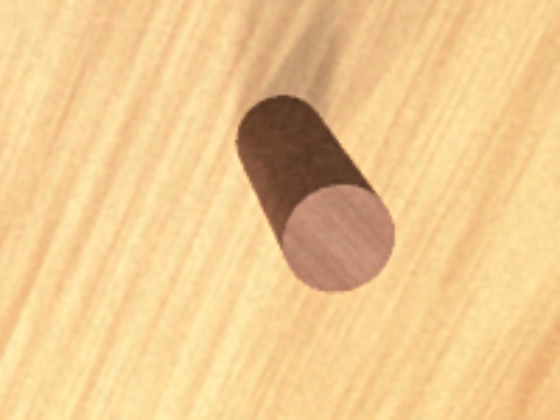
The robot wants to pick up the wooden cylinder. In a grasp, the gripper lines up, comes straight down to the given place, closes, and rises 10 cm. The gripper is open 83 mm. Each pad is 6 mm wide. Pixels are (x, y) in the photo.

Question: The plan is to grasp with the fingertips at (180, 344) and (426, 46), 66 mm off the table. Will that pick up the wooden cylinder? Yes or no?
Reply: Yes
